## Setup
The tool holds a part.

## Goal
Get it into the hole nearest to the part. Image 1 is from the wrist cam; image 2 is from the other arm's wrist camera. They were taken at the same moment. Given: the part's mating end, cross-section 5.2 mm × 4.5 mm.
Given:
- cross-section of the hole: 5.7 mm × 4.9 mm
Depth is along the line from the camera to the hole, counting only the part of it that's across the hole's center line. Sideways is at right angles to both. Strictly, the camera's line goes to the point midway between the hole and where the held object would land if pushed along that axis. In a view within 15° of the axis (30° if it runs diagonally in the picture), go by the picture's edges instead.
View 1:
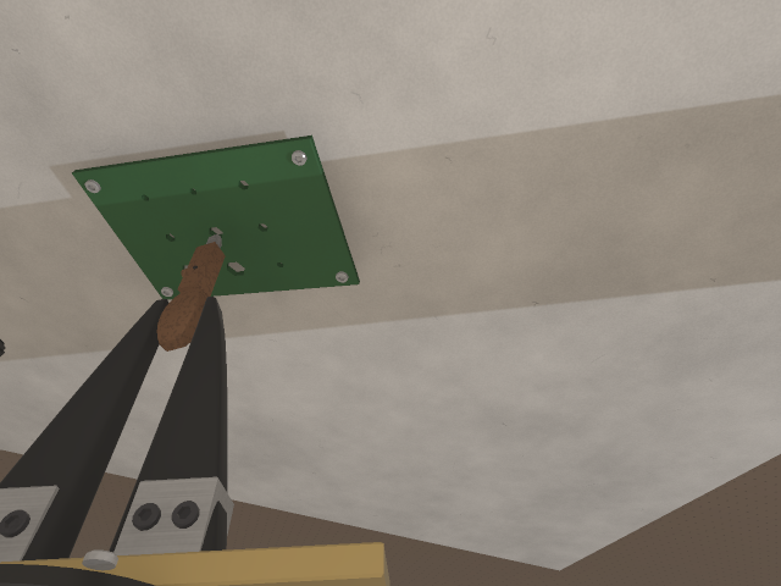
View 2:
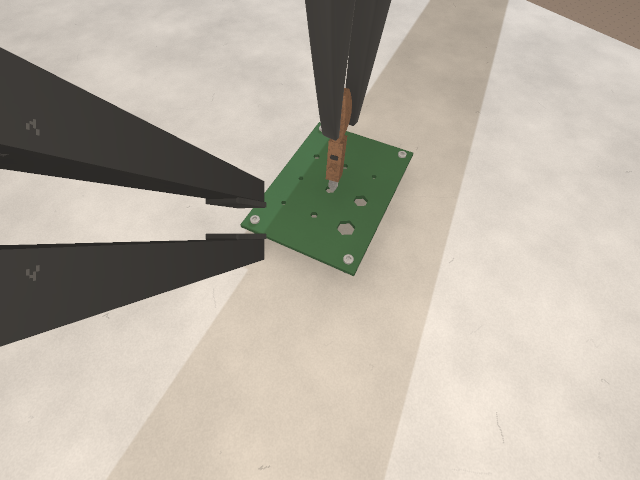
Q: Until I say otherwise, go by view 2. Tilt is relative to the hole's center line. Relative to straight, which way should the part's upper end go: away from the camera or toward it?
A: Its upper end should go toward the camera.

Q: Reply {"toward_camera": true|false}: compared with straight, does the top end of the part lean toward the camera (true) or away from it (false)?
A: {"toward_camera": false}

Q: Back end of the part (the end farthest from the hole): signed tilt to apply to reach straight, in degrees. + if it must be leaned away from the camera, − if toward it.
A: -7°

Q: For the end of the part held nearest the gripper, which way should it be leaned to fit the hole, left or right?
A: left

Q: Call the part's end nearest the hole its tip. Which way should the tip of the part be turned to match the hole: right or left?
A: Right

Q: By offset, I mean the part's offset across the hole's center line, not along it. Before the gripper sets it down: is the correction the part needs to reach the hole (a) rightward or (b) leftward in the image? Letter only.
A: b
